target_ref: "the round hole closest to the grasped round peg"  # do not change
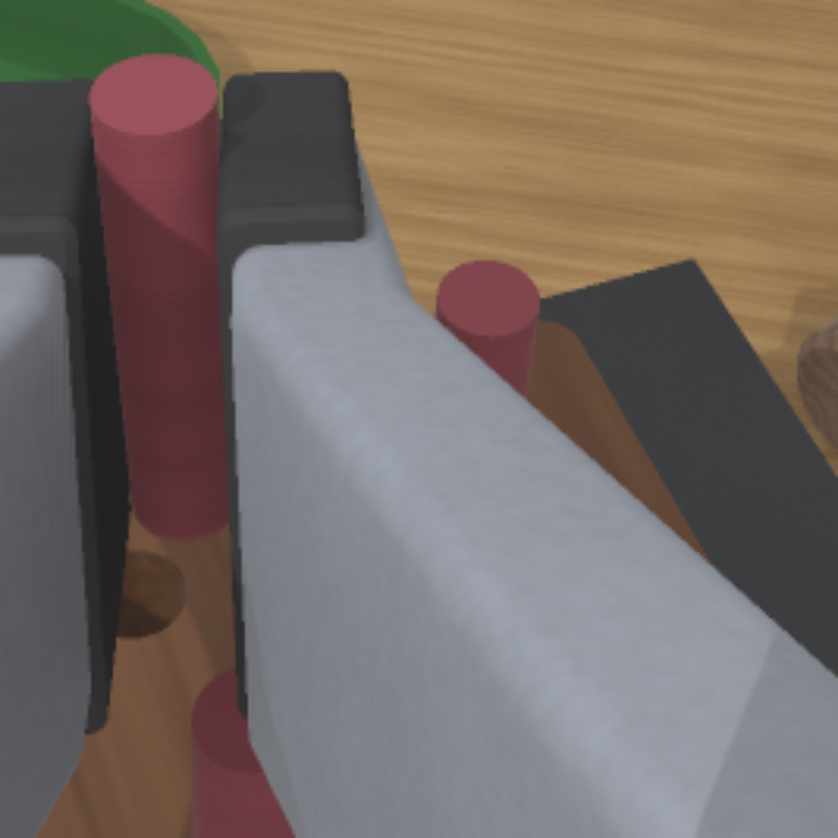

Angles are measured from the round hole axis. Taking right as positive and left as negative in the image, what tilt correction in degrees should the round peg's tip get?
-3°
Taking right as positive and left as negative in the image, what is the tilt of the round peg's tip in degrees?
3°
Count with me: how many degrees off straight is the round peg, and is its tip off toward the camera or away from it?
3 degrees, toward the camera.
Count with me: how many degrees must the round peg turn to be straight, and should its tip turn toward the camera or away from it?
3 degrees, away from the camera.
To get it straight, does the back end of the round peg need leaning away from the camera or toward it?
Toward the camera
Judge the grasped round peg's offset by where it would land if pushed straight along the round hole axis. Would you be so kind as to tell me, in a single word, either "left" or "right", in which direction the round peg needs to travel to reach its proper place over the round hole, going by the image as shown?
left
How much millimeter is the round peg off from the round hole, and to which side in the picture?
3 mm to the right
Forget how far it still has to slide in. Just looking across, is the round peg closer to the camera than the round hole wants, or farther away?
closer
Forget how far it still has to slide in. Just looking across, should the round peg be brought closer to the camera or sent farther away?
farther away
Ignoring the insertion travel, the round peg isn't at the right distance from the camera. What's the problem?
It's too close to the camera.
